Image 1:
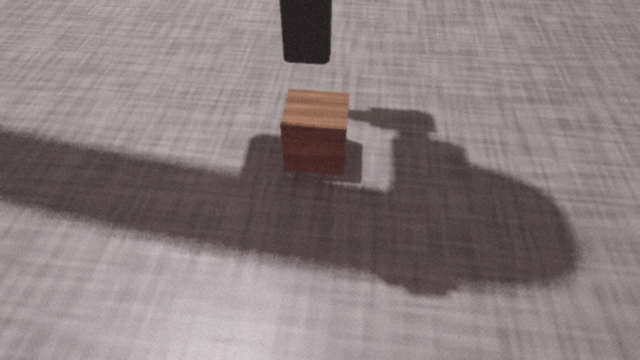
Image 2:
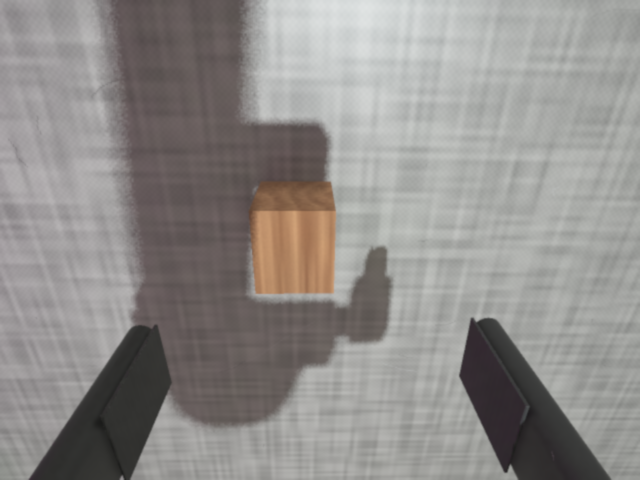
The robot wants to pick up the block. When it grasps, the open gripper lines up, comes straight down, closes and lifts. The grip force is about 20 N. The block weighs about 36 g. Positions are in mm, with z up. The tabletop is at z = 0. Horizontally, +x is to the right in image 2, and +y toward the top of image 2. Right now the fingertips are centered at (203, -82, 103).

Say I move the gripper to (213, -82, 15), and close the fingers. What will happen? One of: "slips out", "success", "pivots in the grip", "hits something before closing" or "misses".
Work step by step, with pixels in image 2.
Open fingertips: (248, 229) and (420, 226)
Their height above the table: 15 mm
Way in: clear.
The fingers overlap it by 27 mm from their tips.
Width at the pads: 35 mm
Once gripped, the pads press on it head-on.
Weight: about 36 g
Center of mass: (295, 234), 1 mm horizontally from the middle of where it's gripped
The pads can hold that.
Answer: success

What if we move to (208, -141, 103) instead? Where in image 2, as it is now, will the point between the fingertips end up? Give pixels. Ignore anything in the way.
(330, 478)

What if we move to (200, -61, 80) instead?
(304, 248)

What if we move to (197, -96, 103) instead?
(297, 386)
